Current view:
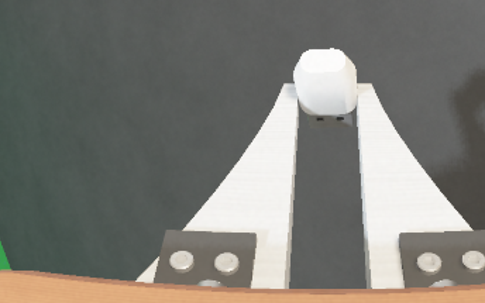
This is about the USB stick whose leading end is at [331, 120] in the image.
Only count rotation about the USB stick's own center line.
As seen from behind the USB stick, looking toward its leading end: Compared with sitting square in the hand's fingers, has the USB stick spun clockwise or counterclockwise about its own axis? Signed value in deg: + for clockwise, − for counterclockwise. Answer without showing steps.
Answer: 0.0
